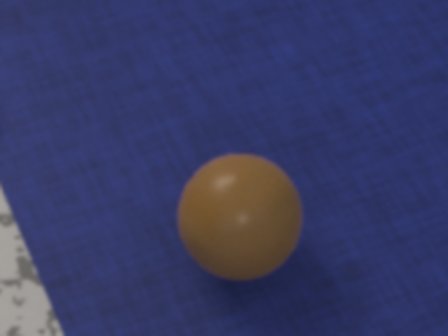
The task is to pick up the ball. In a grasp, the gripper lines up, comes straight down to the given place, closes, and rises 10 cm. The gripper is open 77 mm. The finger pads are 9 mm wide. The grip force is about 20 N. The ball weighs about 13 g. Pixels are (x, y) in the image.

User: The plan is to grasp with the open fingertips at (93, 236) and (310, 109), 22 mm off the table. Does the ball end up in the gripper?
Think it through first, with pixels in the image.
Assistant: Way in: clear.
The fingers overlap it by 8 mm from their tips.
They meet a corner or a slope.
That's too steep for friction to hold.
Answer: No.
